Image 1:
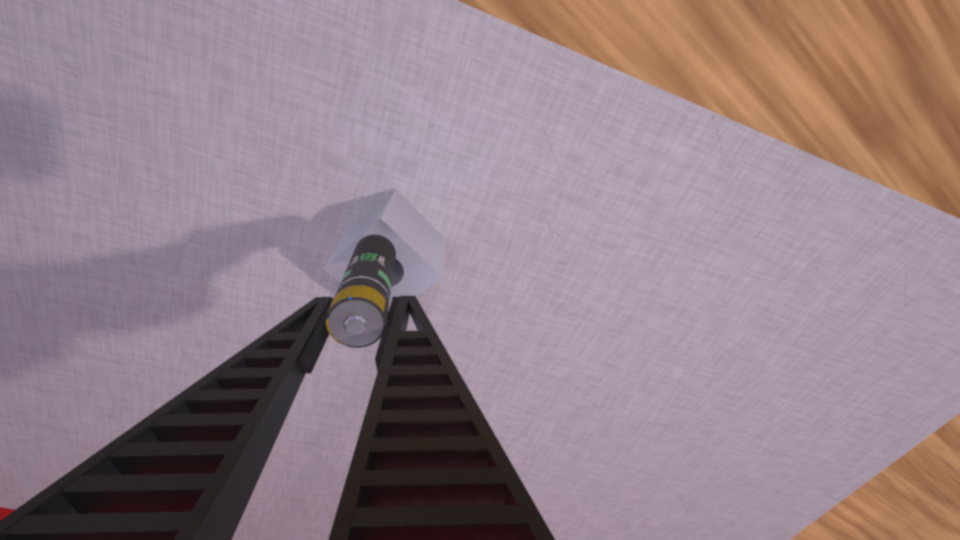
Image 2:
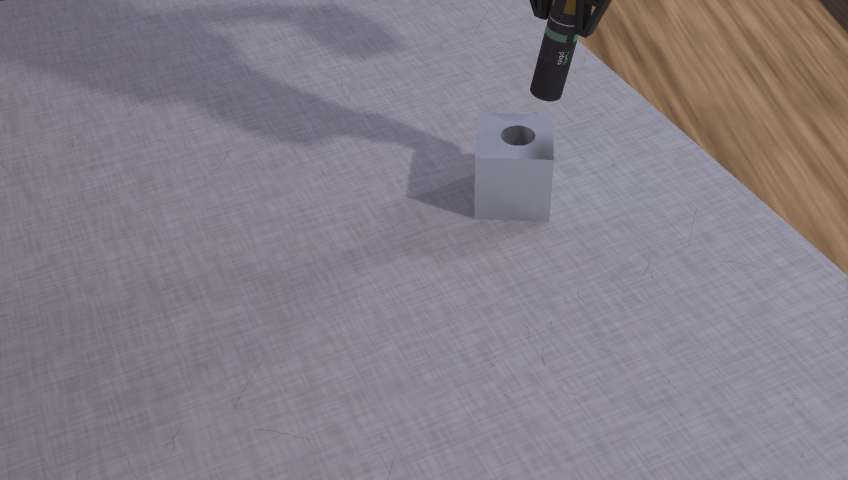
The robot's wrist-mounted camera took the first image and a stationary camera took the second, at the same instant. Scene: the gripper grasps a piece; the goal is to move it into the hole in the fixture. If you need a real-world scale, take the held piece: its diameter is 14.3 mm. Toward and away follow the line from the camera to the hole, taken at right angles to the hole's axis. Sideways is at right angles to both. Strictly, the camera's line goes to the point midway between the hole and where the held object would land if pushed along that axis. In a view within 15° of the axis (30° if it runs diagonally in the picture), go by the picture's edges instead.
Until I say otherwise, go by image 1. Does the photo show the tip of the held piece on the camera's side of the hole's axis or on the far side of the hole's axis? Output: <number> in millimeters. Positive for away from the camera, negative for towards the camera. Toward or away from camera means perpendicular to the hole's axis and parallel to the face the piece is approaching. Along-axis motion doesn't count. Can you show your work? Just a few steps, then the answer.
Image 1: tip at (375, 253), hole at (385, 271)
Image 2: tip at (545, 92), hole at (517, 135)
Let g be the gap along the axis, d the offset away from image 1's camera, and s the offset to the right in image 1
s ≈ -5.7 mm
In image 1 it looks -4.9 mm out along the axis: 0.53 g + 0.85 d + 0.03 s = -4.9
In image 2 it looks 19.2 mm out along the axis: 0.81 g - 0.25 d - 0.52 s = 19.2
Solving: g = 15.4 mm, d = -15.1 mm
So: -15.1
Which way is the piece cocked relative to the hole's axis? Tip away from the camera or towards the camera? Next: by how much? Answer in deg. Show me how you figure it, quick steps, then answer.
If it were straight, the piece would be seen about 30° from end-on
It's seen about 21° from end-on
Its rear end leans 30 - 21 = 9° towards the camera, so its tip points away from the camera
So: 9° away
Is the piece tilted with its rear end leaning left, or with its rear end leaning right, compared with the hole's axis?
Right
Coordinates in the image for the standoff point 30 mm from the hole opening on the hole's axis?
(368, 314)
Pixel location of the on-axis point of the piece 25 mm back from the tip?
(367, 281)
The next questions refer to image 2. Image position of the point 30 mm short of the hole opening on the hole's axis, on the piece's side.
(520, 77)
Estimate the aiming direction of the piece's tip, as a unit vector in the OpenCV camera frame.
[-0.15, 0.74, 0.65]
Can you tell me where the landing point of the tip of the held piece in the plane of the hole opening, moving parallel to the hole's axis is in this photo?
(543, 121)
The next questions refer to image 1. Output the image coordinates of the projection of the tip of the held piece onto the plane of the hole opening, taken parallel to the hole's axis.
(383, 235)
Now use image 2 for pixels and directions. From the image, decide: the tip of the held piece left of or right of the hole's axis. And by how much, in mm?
11.2 mm right
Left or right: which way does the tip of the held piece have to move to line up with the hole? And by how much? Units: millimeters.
11.2 mm left
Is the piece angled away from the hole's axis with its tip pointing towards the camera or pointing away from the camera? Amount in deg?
1° towards
